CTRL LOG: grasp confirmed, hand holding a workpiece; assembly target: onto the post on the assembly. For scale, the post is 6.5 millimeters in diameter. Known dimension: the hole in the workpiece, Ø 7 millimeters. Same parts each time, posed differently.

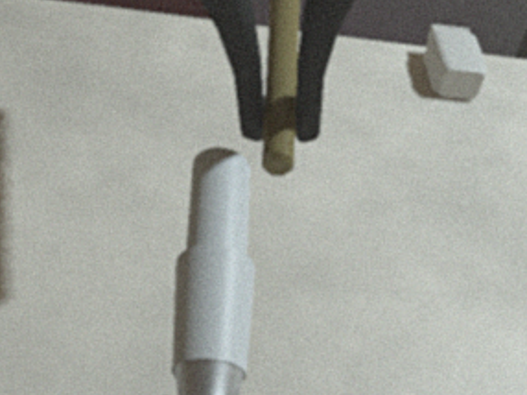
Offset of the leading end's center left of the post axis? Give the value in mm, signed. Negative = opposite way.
+11
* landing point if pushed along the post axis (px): [221, 166]

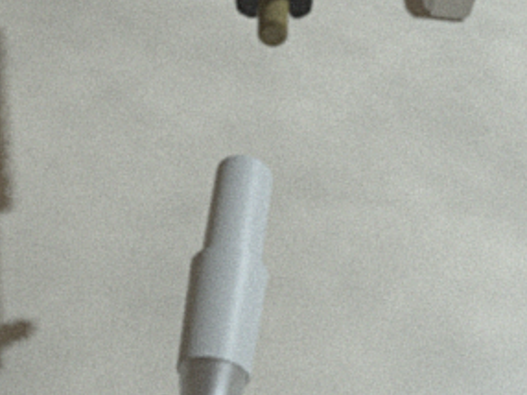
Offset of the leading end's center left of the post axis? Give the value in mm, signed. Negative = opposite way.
+5
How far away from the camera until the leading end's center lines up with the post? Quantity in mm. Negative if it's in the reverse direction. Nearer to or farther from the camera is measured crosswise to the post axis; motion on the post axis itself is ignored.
-4
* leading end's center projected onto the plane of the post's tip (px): [248, 50]

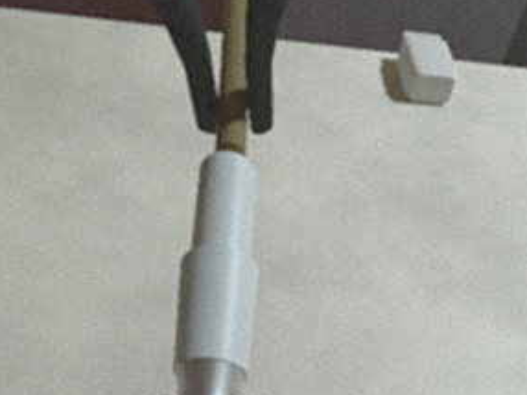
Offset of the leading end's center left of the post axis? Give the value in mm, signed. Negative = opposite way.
0
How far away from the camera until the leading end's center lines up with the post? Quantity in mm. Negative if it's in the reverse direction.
+2
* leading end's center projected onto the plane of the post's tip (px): [229, 151]

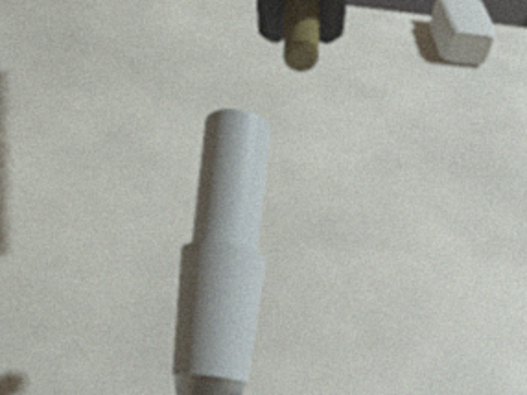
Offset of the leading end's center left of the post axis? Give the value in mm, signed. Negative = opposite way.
+11
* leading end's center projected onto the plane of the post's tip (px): [241, 57]

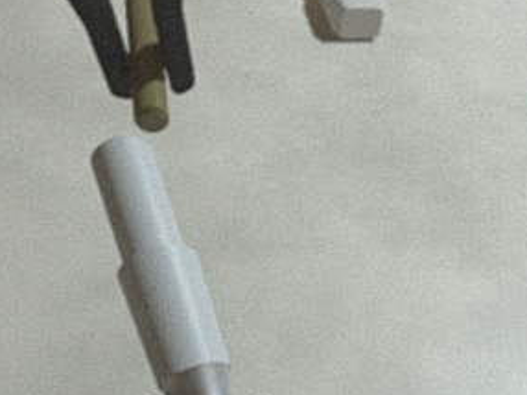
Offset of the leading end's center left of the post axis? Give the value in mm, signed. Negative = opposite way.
+6
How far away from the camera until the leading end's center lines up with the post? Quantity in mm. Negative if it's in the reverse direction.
-3
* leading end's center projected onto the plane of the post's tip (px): [119, 133]

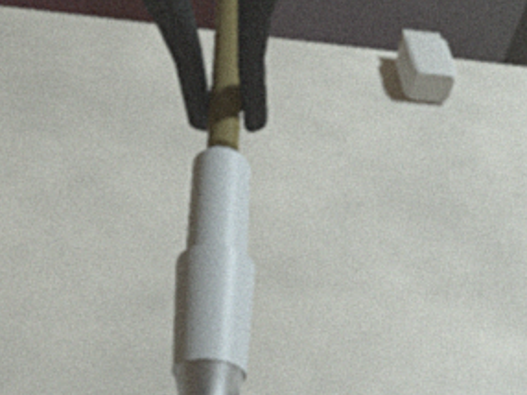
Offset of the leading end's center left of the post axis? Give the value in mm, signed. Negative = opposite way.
0
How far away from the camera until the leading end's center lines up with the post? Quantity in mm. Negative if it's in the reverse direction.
0
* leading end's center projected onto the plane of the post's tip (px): [222, 155]

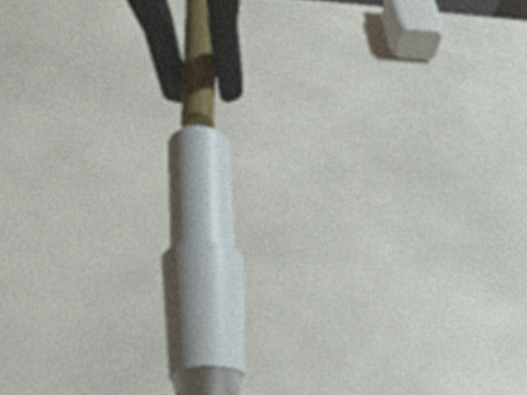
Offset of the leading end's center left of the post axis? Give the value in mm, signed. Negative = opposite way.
0
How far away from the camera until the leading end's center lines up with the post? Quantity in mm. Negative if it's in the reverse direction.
+4
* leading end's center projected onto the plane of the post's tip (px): [199, 114]

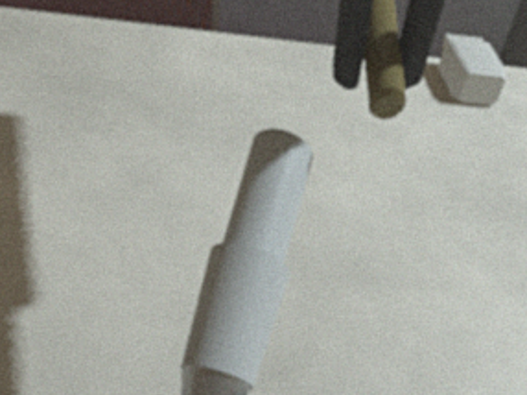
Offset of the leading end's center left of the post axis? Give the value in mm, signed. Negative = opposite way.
+19
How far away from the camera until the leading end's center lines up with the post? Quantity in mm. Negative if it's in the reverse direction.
-4
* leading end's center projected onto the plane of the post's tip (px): [283, 140]
